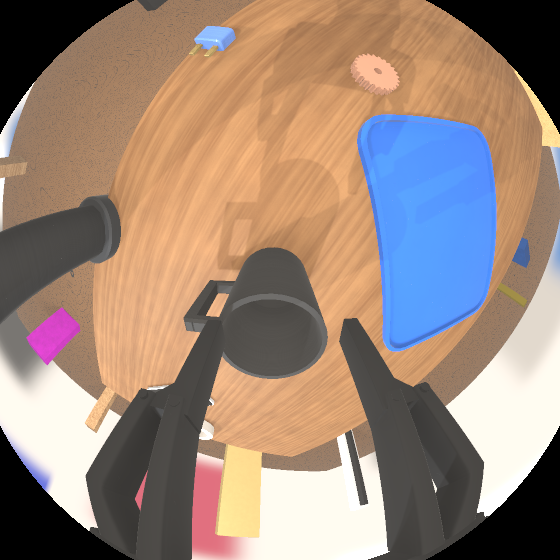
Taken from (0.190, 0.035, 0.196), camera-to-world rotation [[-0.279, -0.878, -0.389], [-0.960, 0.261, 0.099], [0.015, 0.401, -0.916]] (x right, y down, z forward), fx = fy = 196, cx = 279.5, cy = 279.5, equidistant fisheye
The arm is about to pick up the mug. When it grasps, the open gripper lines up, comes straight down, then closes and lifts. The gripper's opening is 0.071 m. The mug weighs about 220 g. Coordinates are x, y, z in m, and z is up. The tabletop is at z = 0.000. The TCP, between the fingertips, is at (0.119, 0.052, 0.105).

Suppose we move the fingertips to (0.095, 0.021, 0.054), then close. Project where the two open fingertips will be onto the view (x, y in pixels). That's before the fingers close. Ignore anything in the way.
(282, 308) and (360, 305)

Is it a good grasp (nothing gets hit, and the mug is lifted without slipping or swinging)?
Yes
